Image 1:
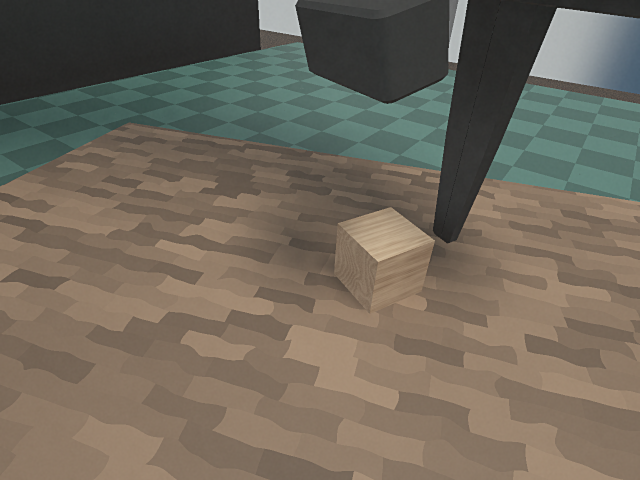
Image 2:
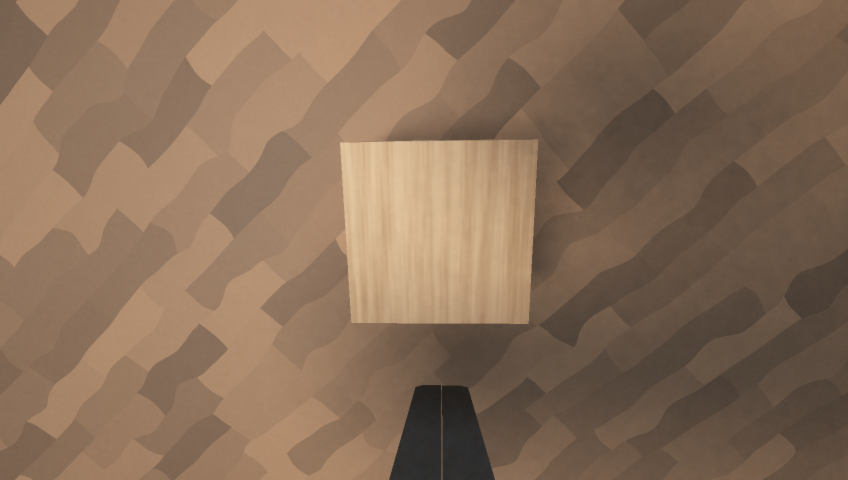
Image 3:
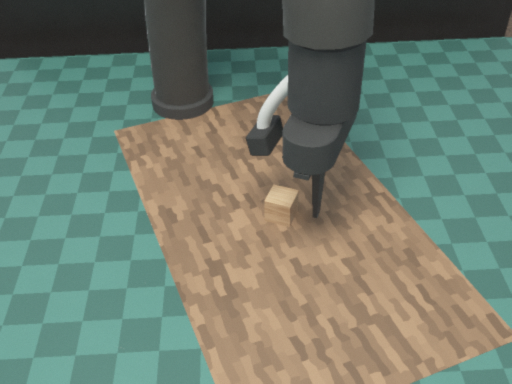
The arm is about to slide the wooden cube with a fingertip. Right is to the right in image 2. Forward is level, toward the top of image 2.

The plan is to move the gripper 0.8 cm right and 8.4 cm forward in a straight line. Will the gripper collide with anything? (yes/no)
yes
